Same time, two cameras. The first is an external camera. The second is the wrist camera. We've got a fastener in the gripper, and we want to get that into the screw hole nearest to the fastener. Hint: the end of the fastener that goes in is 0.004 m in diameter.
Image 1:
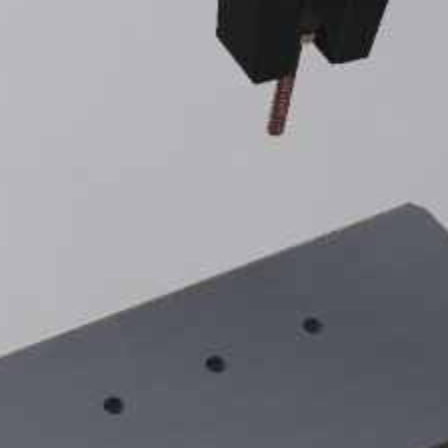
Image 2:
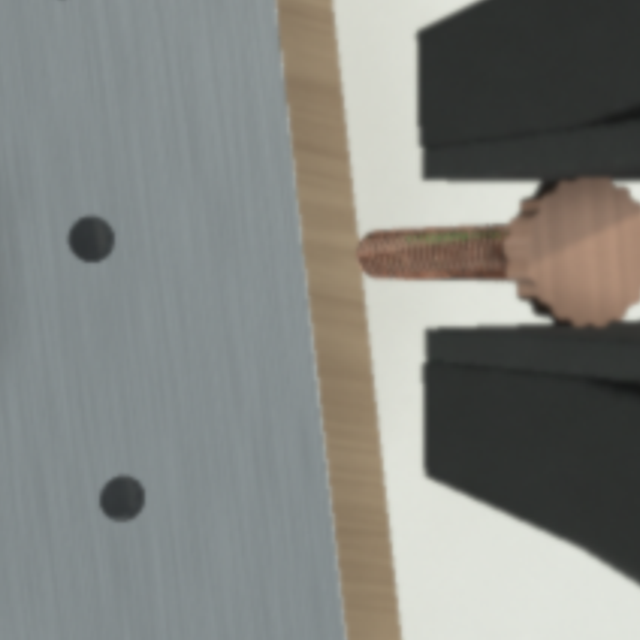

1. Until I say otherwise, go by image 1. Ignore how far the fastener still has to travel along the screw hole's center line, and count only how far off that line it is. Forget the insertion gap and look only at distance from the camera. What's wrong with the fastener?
Too far from the camera.
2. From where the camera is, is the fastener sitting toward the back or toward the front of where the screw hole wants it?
back
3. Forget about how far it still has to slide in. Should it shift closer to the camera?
Yes
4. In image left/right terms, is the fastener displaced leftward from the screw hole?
No
